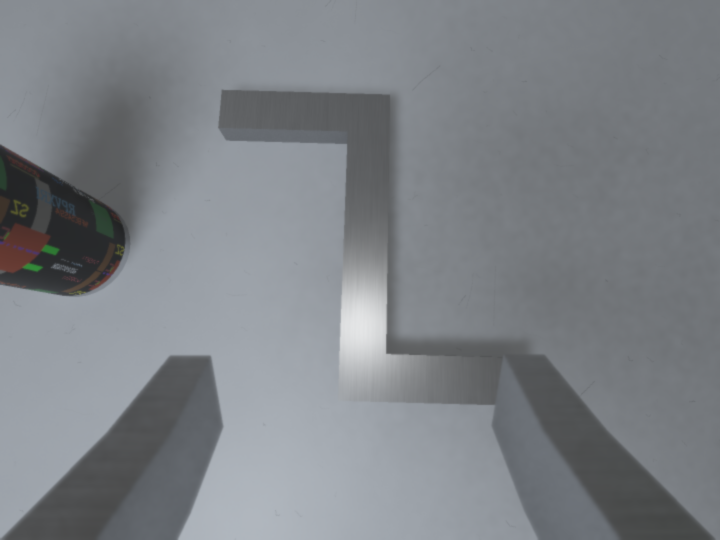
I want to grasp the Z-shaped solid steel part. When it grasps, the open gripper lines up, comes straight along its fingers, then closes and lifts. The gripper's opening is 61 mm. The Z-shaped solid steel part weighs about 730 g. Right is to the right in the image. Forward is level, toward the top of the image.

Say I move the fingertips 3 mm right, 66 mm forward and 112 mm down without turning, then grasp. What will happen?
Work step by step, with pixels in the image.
Open fingertips: [303, 235] and [424, 235]
Their height above the table: 14 mm
Way in: clear.
The fingers overlap it by 7 mm from their tips.
Width at the pads: 22 mm
Once gripped, the pads press on it head-on.
Weight: about 730 g
Center of mass: [365, 240]
The pads can hold that.
Answer: It's held firmly, and lifts cleanly.

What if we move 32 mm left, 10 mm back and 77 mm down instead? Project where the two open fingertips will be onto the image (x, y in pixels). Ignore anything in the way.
[198, 398] and [354, 397]

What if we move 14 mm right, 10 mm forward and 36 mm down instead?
[303, 347] and [503, 346]

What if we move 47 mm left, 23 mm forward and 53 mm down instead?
[137, 310] and [311, 309]

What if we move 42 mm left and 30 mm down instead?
[102, 382] and [316, 381]
